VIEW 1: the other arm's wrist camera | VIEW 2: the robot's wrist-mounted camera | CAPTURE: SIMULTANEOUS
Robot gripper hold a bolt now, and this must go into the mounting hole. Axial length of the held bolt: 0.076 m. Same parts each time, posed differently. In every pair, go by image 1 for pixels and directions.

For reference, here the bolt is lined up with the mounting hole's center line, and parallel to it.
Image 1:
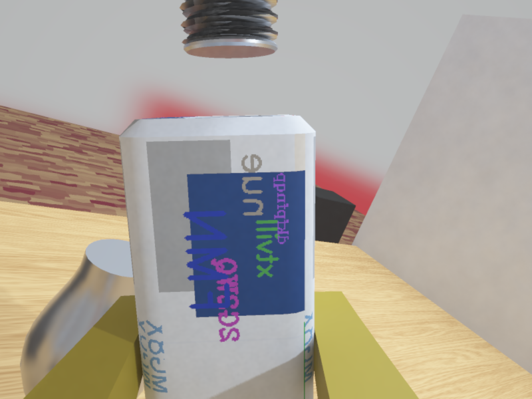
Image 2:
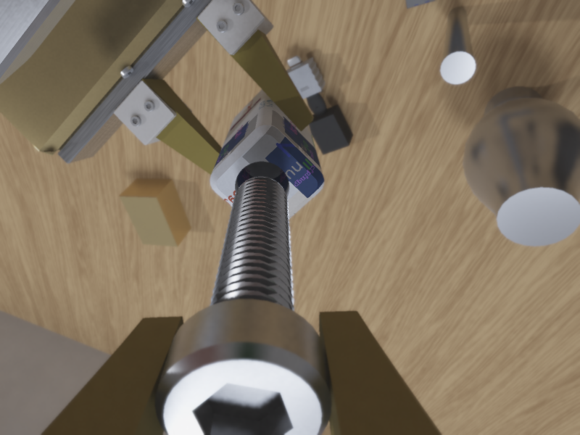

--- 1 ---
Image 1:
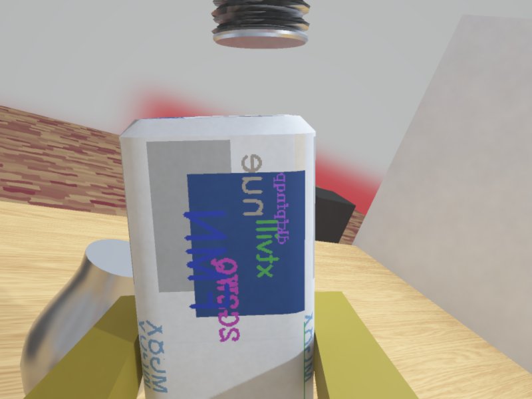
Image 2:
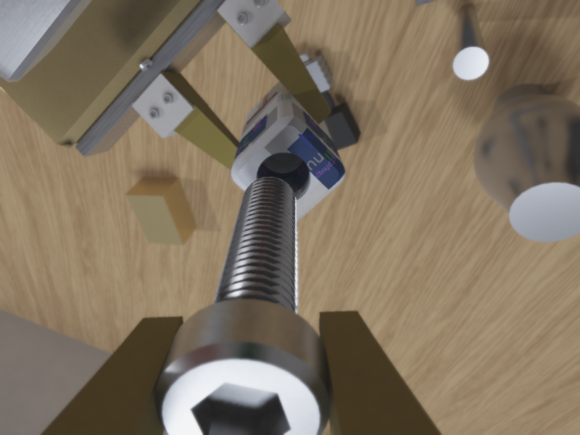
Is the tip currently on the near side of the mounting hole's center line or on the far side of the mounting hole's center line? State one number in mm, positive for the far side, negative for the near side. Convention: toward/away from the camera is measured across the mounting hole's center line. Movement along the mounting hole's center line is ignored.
-1.2

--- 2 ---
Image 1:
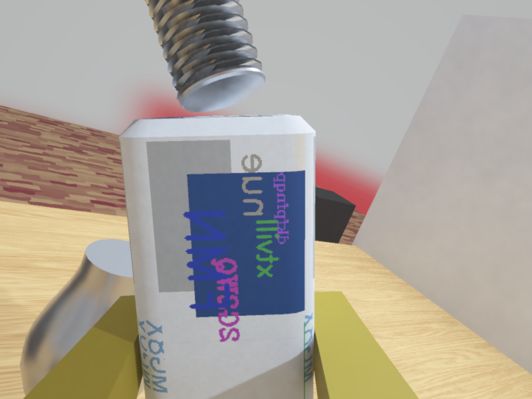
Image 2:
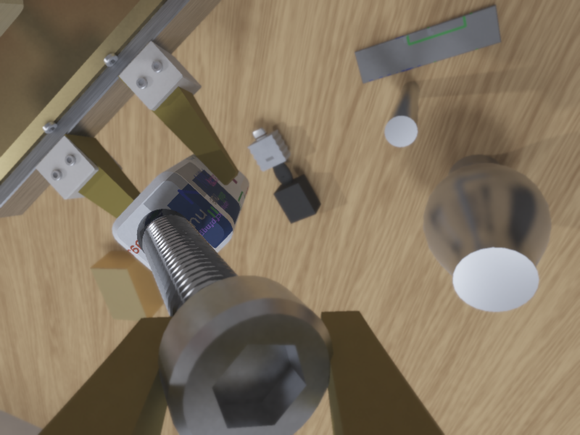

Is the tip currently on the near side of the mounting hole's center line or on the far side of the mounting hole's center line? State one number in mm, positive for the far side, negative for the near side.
1.5
